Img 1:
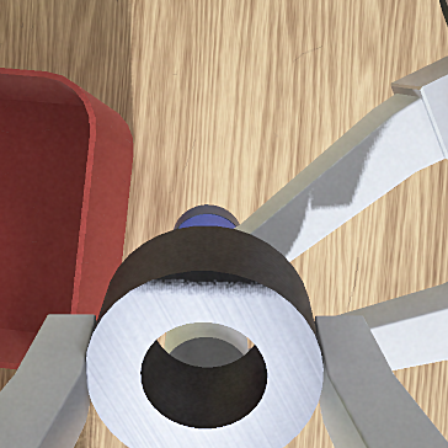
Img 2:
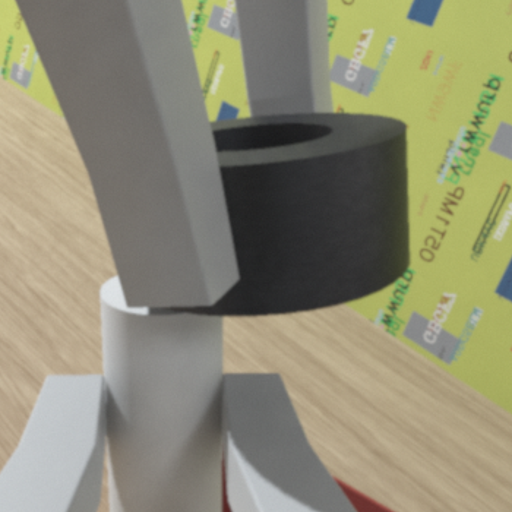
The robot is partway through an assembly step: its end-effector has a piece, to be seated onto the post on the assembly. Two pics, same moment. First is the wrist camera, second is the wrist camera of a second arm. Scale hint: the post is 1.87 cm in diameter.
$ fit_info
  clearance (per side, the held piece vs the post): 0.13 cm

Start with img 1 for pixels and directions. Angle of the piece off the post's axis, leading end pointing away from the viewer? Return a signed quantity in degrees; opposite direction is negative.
-6

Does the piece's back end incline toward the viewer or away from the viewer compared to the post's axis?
away

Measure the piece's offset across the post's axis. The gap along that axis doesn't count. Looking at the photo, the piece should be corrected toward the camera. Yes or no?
No
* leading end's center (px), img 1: [206, 320]
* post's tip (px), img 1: [205, 378]
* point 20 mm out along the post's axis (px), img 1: [205, 434]
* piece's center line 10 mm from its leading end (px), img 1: [205, 349]
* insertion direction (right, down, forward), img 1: [0.01, -0.27, 0.96]
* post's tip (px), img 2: [161, 289]
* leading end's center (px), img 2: [262, 265]
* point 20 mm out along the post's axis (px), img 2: [159, 160]
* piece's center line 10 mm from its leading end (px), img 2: [257, 196]
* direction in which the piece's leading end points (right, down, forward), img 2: [0.11, 0.96, 0.27]
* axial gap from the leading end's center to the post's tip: 6.3 mm
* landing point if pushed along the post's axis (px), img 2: [261, 306]
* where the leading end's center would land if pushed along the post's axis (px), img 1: [206, 307]

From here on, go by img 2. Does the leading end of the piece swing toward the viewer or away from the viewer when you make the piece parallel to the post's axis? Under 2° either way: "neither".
away
